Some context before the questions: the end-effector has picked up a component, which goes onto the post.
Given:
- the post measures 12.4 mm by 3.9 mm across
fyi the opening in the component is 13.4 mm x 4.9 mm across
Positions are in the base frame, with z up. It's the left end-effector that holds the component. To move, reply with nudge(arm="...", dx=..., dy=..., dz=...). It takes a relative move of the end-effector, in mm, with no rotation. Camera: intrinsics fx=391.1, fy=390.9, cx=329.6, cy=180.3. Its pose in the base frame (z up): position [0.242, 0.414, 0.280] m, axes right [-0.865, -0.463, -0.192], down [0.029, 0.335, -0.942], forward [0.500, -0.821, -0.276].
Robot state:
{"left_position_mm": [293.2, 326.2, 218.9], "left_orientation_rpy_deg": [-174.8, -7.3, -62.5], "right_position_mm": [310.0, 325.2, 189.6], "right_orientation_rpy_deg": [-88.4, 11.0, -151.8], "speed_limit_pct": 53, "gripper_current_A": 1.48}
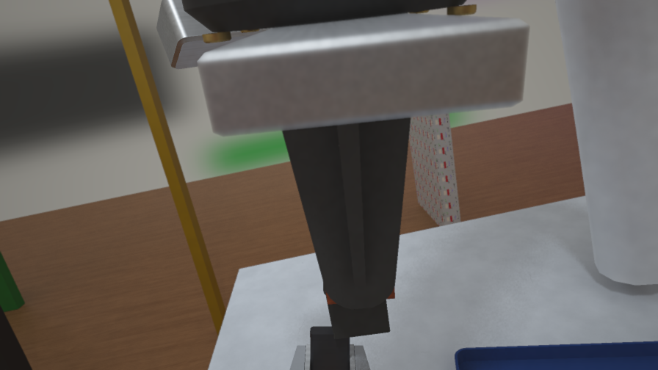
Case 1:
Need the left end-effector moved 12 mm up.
nudge(arm="left", dx=0.0, dy=0.0, dz=12.0)
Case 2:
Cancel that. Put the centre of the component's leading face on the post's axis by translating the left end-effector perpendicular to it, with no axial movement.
nudge(arm="left", dx=8.5, dy=4.0, dz=1.8)
